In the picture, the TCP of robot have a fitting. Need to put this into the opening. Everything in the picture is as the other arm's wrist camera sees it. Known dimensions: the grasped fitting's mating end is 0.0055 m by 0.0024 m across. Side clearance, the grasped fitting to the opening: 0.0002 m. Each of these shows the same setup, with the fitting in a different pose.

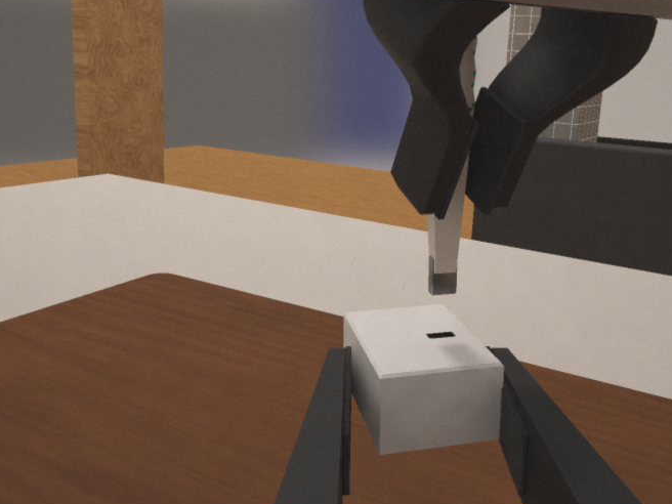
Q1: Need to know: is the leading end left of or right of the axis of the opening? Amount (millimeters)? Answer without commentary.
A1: 0.0 mm
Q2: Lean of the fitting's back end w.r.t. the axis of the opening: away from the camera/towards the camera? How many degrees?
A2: 0.0 degrees
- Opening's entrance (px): (440, 335)
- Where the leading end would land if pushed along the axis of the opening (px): (441, 335)

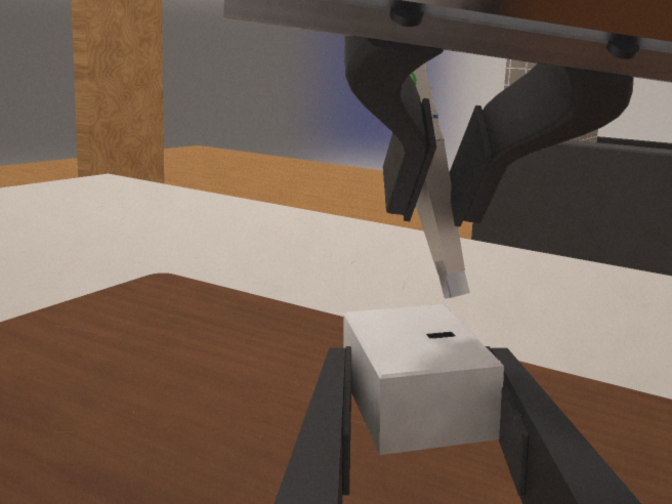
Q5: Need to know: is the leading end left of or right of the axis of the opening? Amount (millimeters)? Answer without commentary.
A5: 3.1 mm right
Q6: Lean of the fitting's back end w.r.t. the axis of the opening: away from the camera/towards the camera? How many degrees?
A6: 17.8 degrees away
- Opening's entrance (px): (440, 335)
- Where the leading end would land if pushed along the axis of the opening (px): (455, 333)

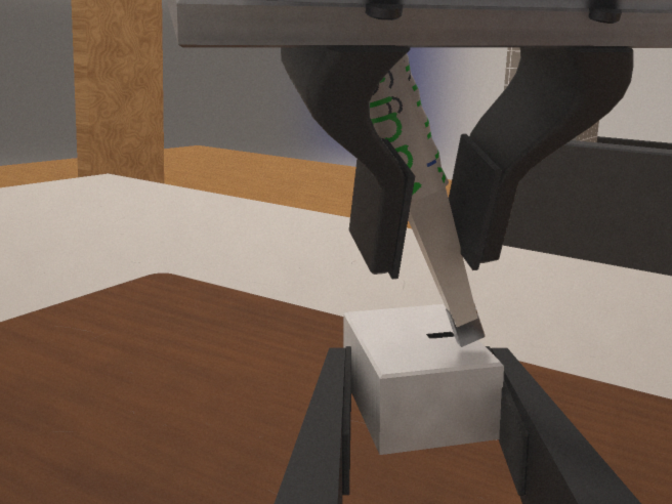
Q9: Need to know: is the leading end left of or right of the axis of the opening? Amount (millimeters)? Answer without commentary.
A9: 6.1 mm right
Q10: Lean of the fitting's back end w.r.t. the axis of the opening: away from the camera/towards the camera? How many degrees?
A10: 8.3 degrees towards
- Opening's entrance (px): (440, 335)
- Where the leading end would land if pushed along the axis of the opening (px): (470, 350)

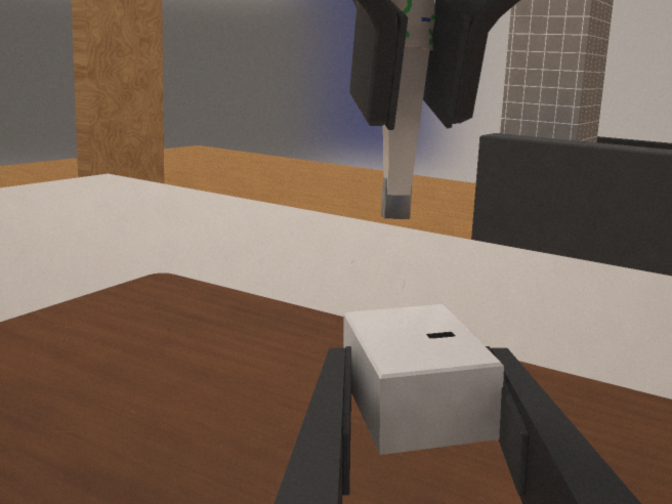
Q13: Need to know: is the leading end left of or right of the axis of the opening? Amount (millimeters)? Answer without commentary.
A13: 9.6 mm left
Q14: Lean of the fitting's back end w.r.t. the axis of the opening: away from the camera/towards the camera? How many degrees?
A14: 4.0 degrees away
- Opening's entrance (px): (440, 335)
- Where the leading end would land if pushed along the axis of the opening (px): (394, 340)

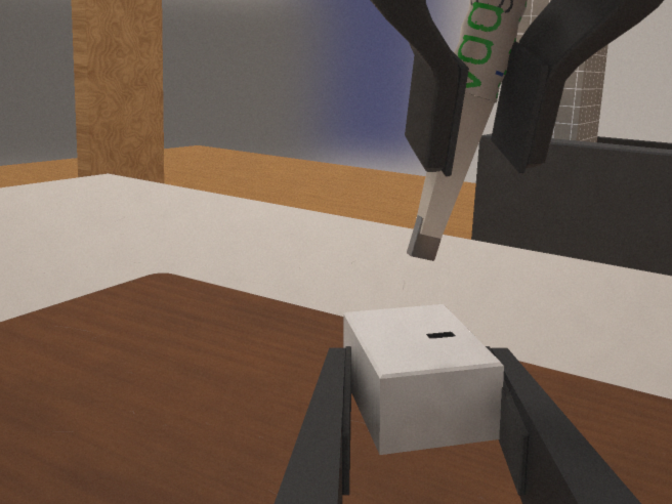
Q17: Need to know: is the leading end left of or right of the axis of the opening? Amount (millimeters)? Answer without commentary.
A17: 4.5 mm left
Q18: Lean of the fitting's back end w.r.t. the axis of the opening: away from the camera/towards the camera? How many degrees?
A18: 6.2 degrees away
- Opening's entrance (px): (440, 335)
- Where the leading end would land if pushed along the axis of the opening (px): (418, 344)
